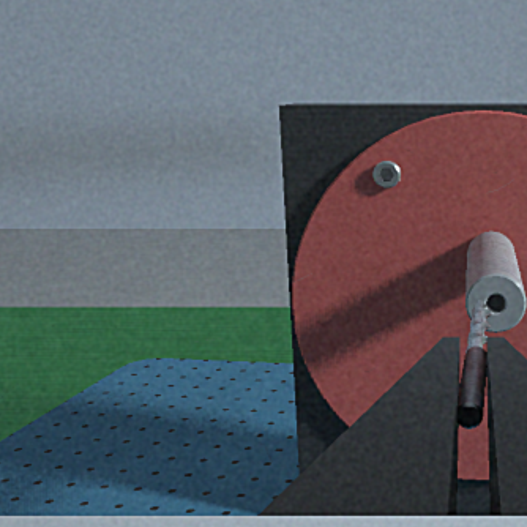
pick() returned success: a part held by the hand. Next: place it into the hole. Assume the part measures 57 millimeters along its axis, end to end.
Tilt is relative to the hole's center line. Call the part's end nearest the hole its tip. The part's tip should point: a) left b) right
a
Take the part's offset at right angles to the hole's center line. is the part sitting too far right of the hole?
no
